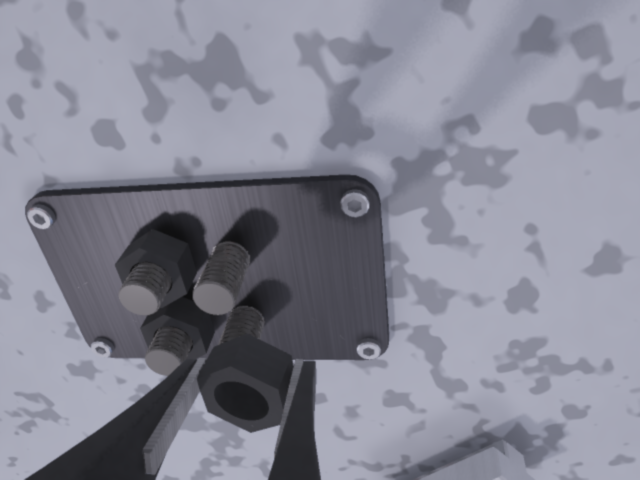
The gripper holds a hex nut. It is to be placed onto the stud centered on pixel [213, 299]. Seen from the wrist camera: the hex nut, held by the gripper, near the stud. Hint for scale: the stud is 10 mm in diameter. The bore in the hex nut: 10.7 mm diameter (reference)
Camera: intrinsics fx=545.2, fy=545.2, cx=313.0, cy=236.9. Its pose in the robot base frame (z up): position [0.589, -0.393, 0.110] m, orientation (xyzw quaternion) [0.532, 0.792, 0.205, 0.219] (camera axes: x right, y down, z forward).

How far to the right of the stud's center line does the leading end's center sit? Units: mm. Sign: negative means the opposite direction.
+13.3

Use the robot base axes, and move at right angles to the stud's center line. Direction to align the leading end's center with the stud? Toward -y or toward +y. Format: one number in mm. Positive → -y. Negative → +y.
+13.2

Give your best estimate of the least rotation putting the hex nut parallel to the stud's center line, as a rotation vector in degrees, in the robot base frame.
[-6, -4, 0]

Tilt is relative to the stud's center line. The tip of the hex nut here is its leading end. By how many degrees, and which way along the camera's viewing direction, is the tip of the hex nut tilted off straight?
4° toward the camera

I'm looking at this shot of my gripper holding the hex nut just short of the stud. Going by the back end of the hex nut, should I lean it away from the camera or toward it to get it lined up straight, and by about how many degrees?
Toward the camera, 4°

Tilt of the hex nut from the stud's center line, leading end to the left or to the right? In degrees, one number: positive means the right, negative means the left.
+6

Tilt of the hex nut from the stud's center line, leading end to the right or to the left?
Right

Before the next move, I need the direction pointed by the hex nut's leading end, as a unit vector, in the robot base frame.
[-0.06, 0.11, -0.99]
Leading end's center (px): [256, 366]
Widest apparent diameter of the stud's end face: 43 px
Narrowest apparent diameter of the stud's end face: 31 px
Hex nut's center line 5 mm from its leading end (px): [247, 386]
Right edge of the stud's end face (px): [233, 306]
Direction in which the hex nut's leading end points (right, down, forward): [0.25, -0.56, 0.79]
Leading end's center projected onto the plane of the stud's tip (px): [274, 305]
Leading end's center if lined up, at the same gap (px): [187, 358]
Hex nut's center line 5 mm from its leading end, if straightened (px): [250, 386]
